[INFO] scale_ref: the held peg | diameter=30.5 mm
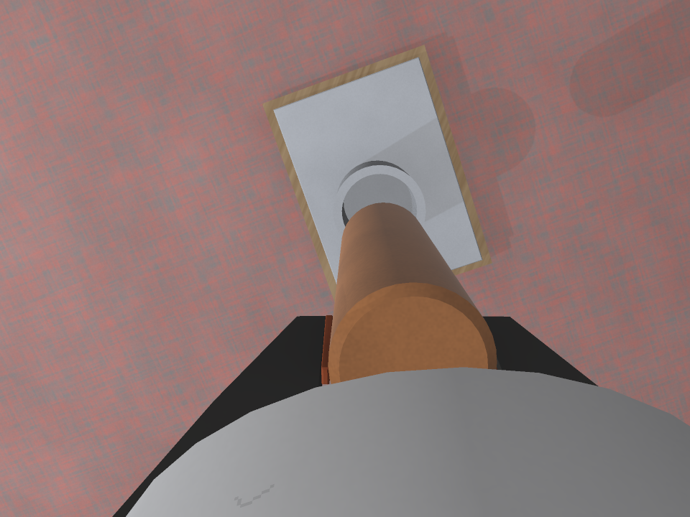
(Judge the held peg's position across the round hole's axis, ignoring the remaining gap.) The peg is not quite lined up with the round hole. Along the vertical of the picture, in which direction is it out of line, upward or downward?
Downward
